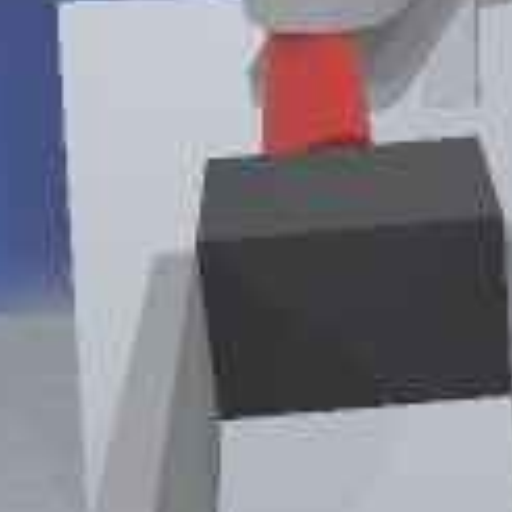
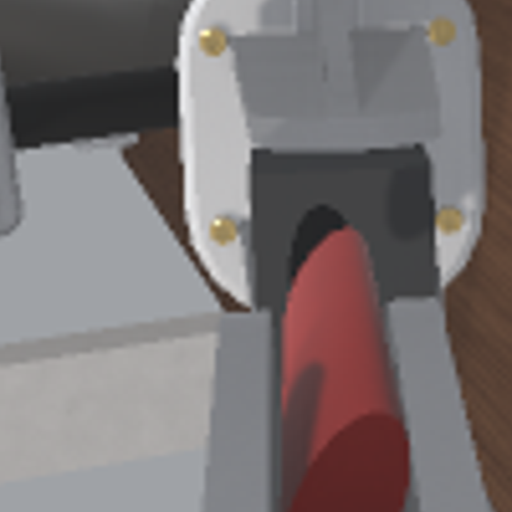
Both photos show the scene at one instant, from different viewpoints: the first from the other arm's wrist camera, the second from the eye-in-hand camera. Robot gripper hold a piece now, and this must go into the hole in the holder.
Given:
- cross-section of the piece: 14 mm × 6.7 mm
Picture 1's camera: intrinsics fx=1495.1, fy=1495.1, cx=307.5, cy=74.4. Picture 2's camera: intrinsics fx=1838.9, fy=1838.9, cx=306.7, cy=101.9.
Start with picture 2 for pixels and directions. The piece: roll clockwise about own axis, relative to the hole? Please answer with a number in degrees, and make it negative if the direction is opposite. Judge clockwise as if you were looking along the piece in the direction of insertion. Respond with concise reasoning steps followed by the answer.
Across its tip, its midline runs from (295, 281) to (357, 307)
Matched to the hole, that would run from (292, 296) to (360, 293)
So it's rolled about 26° clockwise
=> 26

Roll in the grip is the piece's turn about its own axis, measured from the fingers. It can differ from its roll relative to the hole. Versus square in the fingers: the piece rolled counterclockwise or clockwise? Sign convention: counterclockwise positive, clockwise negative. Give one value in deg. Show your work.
Across its tip, its midline runs from (295, 281) to (357, 307)
Square in the fingers, that would run from (292, 297) to (360, 292)
So it's rolled about 28° clockwise
=> -28
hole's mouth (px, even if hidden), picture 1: (319, 214)
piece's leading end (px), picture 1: (316, 173)
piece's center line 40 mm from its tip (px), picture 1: (310, 52)
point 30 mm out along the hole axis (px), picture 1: (314, 107)
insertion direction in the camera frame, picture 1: [0.01, 0.35, -0.94]
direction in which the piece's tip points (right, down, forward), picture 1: [0.01, 0.35, -0.94]
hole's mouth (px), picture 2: (325, 274)
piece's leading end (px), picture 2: (326, 294)
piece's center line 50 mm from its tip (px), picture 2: (339, 446)
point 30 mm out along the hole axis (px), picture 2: (330, 344)
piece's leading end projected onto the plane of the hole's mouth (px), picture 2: (324, 273)
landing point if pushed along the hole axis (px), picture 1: (318, 214)
